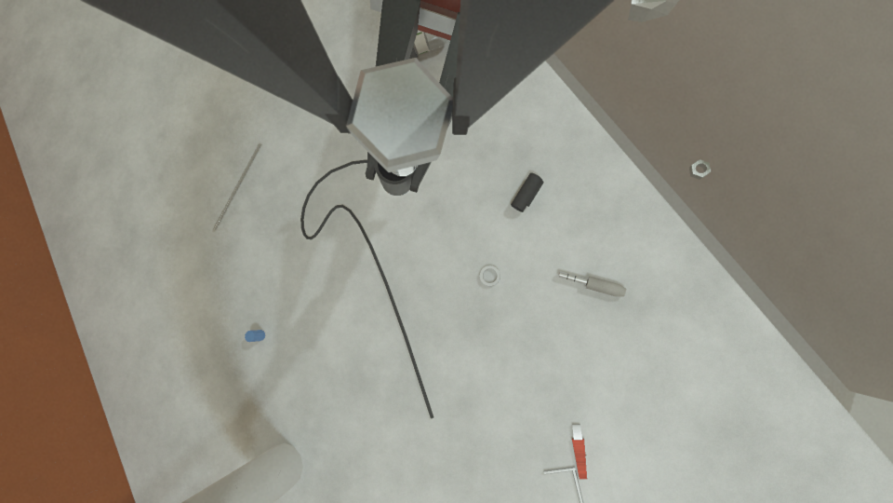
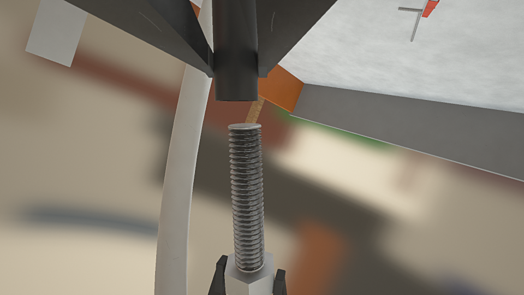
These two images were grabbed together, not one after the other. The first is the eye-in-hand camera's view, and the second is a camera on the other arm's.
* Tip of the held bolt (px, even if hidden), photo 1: (401, 159)
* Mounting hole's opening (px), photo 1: (394, 164)
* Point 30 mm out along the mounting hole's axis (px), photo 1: (392, 153)
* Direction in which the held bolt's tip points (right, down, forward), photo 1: [-0.11, -0.08, 0.99]
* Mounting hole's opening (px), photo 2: (236, 100)
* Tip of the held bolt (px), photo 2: (244, 124)
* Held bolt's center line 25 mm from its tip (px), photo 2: (246, 166)
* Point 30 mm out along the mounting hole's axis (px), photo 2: (237, 152)
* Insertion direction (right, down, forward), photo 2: [0.00, -0.99, -0.16]
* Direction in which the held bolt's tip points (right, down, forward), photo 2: [-0.02, -0.98, -0.21]
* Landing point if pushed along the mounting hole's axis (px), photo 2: (244, 100)
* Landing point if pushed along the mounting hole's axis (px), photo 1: (402, 163)
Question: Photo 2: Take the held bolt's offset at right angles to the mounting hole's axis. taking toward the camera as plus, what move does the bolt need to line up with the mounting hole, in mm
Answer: -1.9 mm
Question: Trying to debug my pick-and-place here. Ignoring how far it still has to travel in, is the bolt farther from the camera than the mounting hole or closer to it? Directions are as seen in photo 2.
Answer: Closer
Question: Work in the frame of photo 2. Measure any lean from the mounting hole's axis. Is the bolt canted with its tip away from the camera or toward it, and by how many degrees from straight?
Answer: Tip toward the camera, 3°
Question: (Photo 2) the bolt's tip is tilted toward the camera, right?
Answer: yes
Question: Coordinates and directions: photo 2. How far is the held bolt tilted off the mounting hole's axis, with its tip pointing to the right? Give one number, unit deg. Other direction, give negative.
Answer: -2
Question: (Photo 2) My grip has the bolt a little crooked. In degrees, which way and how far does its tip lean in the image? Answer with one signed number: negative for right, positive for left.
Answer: 2°
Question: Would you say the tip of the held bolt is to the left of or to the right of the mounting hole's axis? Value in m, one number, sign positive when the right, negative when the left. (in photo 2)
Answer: +0.0043
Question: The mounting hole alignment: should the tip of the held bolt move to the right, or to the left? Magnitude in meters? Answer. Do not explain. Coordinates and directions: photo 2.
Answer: Left, 0.0043 m
